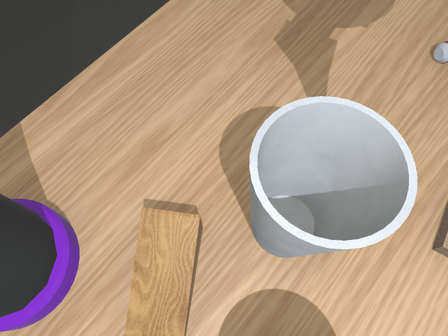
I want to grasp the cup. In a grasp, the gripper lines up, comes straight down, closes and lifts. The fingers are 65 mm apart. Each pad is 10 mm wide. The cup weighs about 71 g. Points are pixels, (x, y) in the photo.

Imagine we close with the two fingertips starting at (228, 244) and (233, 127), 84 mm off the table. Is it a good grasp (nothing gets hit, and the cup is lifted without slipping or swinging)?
No
